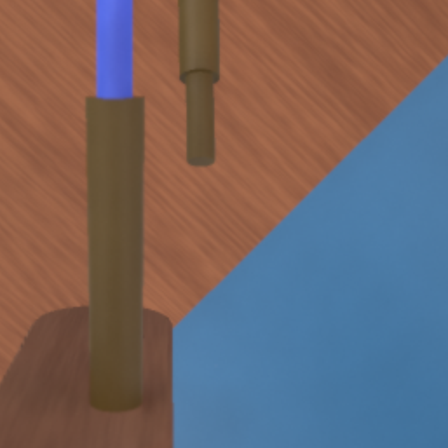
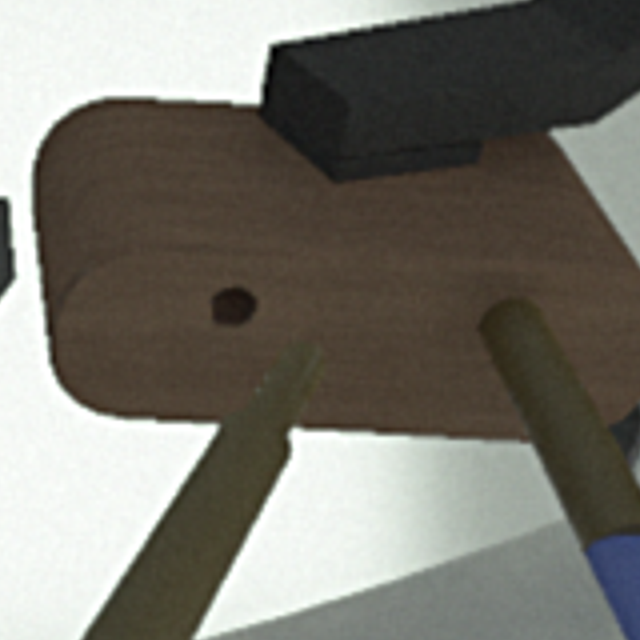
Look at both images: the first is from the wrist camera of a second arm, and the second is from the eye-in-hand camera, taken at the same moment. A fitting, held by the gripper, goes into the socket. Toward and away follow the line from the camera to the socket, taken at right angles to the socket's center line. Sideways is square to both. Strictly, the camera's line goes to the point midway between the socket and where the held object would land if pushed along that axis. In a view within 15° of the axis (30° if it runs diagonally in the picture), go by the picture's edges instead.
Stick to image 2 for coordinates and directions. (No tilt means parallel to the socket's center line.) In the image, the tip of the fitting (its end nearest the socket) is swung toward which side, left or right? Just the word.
right
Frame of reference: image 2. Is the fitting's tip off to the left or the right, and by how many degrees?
The right, 24°
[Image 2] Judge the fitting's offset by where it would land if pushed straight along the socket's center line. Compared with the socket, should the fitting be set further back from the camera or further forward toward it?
Further back
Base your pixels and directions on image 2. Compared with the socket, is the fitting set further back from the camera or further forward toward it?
Further forward
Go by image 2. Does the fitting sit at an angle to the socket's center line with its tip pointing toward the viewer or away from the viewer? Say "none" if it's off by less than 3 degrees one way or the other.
away
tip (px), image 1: [200, 161]
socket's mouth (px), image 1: [127, 335]
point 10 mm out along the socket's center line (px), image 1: [127, 261]
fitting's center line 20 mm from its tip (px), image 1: [198, 28]
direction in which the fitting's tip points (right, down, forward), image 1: [0.00, 0.92, -0.39]
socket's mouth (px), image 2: [233, 307]
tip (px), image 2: [302, 361]
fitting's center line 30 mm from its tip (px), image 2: [171, 583]
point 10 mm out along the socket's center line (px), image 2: [250, 369]
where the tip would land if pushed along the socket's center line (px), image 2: [253, 213]
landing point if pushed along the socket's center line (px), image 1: [200, 335]
